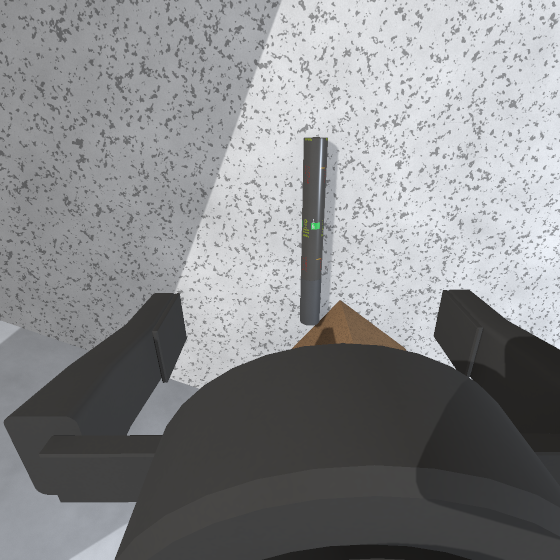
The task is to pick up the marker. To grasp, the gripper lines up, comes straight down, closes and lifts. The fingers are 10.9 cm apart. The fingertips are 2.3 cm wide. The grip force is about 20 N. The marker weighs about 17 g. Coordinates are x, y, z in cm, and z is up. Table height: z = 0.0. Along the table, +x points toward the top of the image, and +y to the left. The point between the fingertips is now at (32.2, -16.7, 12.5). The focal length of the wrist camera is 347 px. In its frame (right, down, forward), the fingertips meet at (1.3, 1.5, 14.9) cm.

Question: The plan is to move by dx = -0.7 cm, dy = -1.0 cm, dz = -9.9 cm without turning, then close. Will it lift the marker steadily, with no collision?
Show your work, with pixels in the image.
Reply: Open fingertips: (237, 251) and (393, 249)
Their height above the table: 2.6 cm
Way in: clear.
Between the pads: nothing. They close 1.0 cm short of it.
Answer: No.
